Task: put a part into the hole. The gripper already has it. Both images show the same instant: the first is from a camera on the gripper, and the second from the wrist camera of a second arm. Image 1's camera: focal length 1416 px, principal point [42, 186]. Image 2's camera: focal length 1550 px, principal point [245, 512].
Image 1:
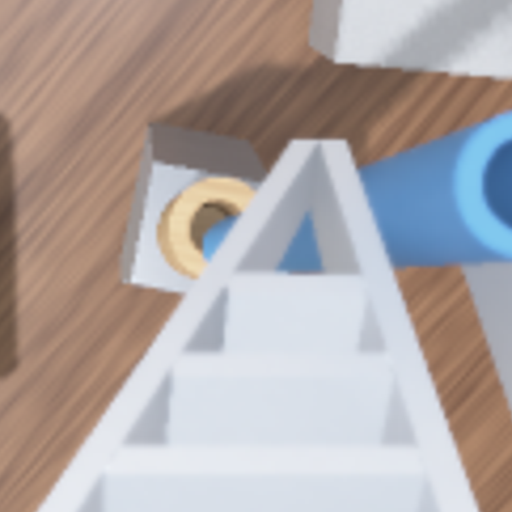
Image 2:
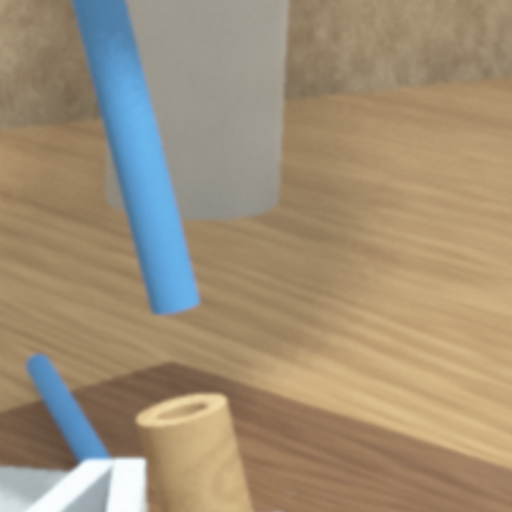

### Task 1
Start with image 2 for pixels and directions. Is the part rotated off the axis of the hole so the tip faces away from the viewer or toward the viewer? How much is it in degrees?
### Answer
0°
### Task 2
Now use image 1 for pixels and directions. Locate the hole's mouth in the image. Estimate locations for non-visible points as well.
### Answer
[219, 228]
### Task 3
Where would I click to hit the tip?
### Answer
[231, 247]
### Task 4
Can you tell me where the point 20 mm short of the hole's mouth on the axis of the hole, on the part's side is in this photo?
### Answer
[242, 222]
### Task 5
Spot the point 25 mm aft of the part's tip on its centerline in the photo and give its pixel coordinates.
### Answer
[267, 240]
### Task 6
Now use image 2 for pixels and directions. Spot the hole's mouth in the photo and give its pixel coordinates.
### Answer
[181, 409]
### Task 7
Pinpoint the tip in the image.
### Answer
[175, 307]
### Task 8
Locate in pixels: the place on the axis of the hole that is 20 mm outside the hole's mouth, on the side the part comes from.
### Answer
[145, 263]
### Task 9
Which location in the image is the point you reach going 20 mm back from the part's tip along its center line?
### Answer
[137, 153]
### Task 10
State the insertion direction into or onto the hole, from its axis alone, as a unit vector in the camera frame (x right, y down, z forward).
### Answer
[0.22, 0.92, 0.33]
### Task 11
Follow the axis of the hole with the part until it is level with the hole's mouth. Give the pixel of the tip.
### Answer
[200, 406]
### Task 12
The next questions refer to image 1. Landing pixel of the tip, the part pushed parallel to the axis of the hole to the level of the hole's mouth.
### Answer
[217, 250]
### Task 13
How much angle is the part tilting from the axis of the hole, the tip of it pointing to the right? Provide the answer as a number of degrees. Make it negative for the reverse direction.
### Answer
0
